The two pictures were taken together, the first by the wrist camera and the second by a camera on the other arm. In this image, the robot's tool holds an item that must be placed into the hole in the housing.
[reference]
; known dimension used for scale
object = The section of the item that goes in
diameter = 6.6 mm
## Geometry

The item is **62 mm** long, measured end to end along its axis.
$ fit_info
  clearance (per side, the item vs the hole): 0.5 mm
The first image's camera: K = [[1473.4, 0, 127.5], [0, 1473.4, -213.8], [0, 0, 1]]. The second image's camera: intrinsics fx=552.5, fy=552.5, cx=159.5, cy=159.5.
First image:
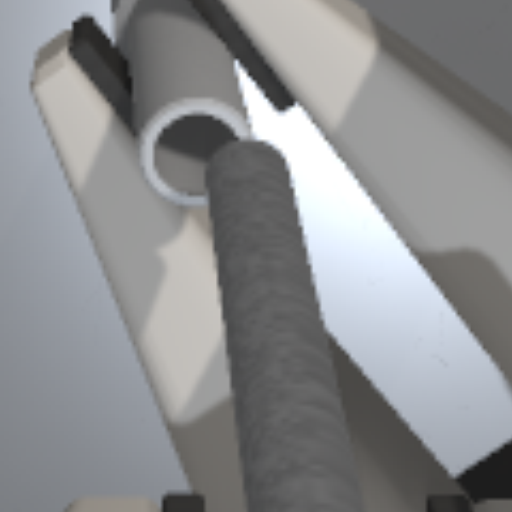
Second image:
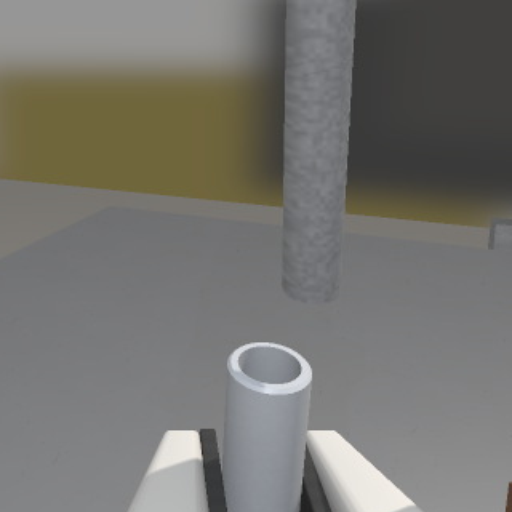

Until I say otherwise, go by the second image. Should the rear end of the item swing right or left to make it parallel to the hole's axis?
right

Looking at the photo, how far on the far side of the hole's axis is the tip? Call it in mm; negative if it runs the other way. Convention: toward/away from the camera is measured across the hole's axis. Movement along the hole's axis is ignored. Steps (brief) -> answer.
The second image: tip at [310, 288], hole at [269, 364]
The first image: tip at [247, 175], hole at [197, 154]
Let g be the gap along the axis, d the offset away from the second image's camera, and s the offset to the right in the second image
s ≈ 4.0 mm
In the second image it looks 9.0 mm out along the axis: 0.83 g + 0.56 d - 0.02 s = 9.0
In the first image it looks 2.2 mm out along the axis: 0.45 g - 0.87 d - 0.2 s = 2.2
Solving: g = 9.8 mm, d = 1.6 mm
Final answer: +1.6

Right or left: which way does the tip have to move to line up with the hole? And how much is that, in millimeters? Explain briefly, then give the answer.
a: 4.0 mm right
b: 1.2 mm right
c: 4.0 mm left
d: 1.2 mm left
Tip at [310, 288], hole at [269, 364]
Gap along the axis ≈ 9.8 mm
Pushed straight in, it lands at [304, 361]
Its miss has a component of 34.6 px right
Scale that way ≈ 8.57 px/mm
Offset = 34.6 / 8.57 = 4.0 mm
Final answer: c

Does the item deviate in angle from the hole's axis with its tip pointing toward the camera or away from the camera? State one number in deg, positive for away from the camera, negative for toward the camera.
+5
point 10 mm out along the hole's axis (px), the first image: [207, 213]
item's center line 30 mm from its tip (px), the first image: [298, 467]
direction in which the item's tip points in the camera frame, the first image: [-0.02, -0.31, 0.95]
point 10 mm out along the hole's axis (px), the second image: [274, 288]
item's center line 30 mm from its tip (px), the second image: [319, 25]
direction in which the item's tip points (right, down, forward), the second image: [0.06, 0.94, 0.32]
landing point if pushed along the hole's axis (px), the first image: [234, 120]

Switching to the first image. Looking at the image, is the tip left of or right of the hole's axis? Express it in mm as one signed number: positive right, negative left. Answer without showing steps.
+3.6

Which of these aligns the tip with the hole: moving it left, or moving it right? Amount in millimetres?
left, 3.6 mm

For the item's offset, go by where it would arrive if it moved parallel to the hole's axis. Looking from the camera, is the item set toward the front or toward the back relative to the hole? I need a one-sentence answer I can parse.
It is set toward the front.

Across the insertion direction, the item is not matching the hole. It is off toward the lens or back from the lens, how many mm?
Toward the lens, 2.4 mm.
